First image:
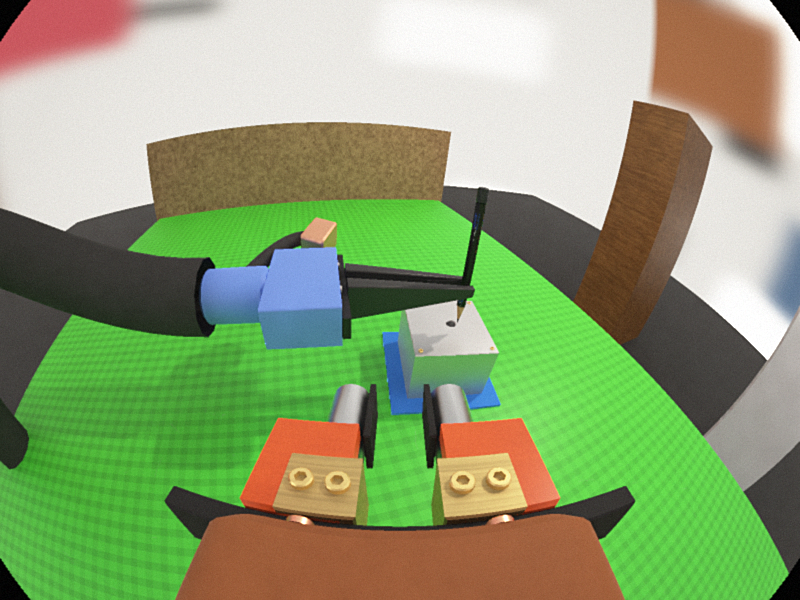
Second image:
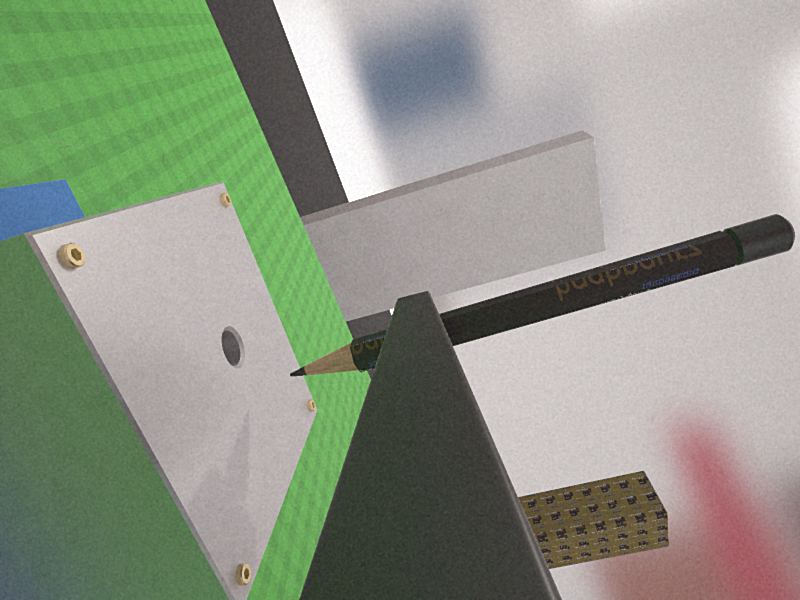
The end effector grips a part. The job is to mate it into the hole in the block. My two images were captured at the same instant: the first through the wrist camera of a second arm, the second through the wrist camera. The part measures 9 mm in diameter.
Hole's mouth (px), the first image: (450, 323)
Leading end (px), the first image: (457, 322)
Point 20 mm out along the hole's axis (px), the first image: (455, 306)
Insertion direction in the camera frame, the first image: [-0.10, 0.83, 0.55]
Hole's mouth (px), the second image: (233, 347)
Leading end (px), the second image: (290, 375)
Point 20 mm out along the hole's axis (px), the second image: (304, 327)
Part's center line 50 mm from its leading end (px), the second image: (470, 322)
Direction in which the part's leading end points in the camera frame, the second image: [-0.94, 0.29, 0.16]
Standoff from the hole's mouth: 11.2 mm
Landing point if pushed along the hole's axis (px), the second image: (252, 385)
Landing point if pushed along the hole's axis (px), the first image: (454, 331)

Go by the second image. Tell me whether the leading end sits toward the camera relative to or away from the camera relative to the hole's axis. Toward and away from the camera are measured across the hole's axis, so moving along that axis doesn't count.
Away

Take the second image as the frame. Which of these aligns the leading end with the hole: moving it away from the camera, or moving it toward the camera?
Toward

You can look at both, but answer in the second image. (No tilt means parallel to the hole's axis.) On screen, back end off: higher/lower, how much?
Higher, 2°

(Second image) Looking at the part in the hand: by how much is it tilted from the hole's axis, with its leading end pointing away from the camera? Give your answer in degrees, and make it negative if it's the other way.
1

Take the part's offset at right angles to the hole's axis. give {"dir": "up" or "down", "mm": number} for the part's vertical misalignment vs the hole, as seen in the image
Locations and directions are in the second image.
{"dir": "down", "mm": 11.1}

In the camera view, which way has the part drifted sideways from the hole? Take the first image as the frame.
To the right

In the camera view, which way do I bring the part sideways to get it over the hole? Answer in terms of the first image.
To the left
